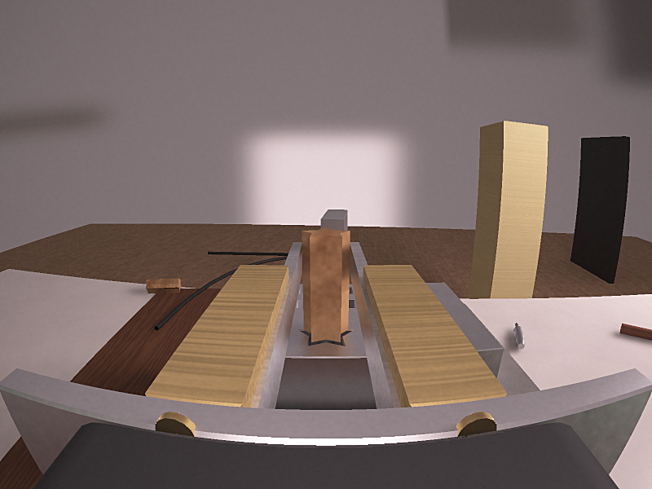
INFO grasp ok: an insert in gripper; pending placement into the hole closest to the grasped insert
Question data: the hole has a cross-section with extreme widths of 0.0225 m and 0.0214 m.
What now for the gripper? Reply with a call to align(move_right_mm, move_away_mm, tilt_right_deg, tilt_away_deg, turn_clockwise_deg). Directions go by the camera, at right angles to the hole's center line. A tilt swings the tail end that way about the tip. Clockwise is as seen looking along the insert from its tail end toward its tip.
align(0.0, -0.5, 0, 0, 0)

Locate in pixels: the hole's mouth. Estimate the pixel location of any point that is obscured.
(326, 334)

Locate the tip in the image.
(325, 333)

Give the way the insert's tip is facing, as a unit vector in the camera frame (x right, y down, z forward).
[0.00, 0.97, 0.24]

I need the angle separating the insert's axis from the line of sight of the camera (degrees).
62 deg

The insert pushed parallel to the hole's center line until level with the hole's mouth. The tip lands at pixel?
(325, 333)

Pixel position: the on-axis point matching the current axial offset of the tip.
(326, 333)

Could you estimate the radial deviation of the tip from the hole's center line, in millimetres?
0.5 mm
